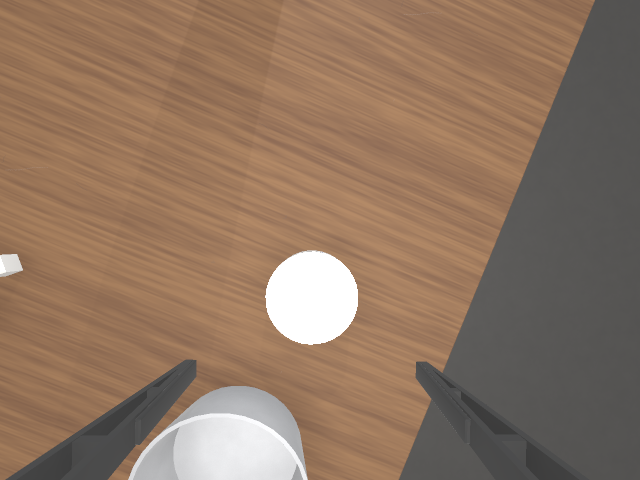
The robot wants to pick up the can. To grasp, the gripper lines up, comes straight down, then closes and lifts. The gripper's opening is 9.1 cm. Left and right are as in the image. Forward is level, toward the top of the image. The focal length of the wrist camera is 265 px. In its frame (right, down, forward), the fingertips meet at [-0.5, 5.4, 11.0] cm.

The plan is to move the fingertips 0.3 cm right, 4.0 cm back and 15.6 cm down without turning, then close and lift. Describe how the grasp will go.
It slips out as the fingers close.
